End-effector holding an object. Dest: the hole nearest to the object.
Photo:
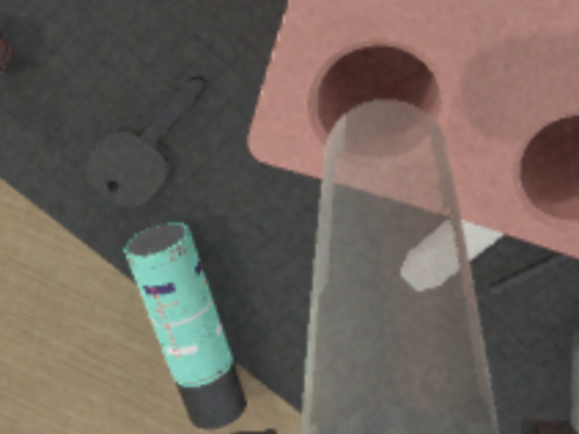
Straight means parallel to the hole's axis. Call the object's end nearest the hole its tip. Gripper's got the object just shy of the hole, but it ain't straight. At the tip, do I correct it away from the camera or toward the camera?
Toward

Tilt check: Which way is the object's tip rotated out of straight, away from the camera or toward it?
The tip is rotated 2° away from the camera.

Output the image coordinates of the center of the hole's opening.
[379, 106]

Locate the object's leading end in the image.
[386, 155]

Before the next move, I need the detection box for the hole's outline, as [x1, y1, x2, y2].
[316, 48, 441, 161]

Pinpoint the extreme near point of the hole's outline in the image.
[377, 48]

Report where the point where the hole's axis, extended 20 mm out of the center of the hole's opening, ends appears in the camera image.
[379, 139]

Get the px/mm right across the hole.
4.3

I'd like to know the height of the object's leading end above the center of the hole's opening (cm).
2.91

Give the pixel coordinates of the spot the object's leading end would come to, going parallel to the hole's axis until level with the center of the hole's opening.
[384, 105]

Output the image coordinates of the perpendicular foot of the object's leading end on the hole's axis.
[379, 156]
